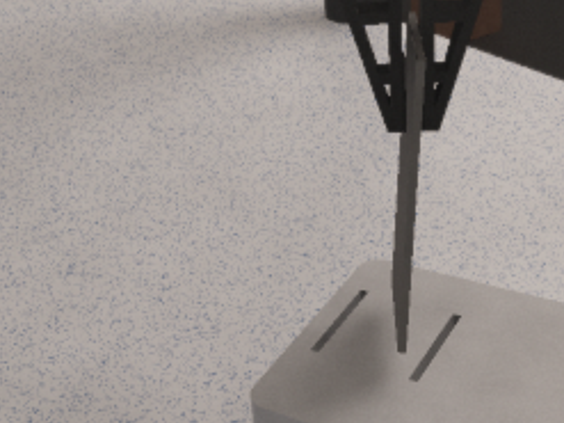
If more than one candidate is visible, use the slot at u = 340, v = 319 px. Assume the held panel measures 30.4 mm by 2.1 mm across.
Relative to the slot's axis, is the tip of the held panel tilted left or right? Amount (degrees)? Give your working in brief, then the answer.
Tip at [398, 315]
50 mm back along its center line: [409, 148]
If it were straight, that would be at [391, 144]
The difference has a component of 17.2 px right
At about 4.01 px/mm, that's 17.2 / 4.01 = 4.3 mm
Its back end leans asin(4.3 / 50) = 5° that way, so its tip points left
So: Left, 5°

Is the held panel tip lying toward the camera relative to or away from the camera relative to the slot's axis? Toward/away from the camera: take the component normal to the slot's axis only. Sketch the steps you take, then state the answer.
Tip at [398, 315], slot at [340, 319]
Gap along the axis ≈ 6.3 mm
Pushed straight in, it lands at [399, 335]
Its miss has a component of 17.7 px toward the camera
Scale that way ≈ 2.22 px/mm
Offset = 17.7 / 2.22 = 8.0 mm
So: Toward

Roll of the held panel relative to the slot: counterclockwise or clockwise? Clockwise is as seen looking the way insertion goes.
Counterclockwise

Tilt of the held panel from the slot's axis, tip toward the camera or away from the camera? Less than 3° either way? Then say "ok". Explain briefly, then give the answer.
Tip at [398, 315]
50 mm back along its center line: [409, 148]
If it were straight, that would be at [391, 144]
The difference has a component of 3.4 px toward the camera
At about 1.75 px/mm, that's 3.4 / 1.75 = 1.9 mm
Its back end leans asin(1.9 / 50) = 2° that way, so its tip points away from the camera
So: ok
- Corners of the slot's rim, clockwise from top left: [360, 289], [368, 291], [318, 352], [310, 349]
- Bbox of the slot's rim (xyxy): [310, 289, 368, 352]
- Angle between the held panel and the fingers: 6°
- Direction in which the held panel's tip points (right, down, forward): [-0.01, 0.94, 0.34]
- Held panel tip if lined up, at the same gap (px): [339, 299]
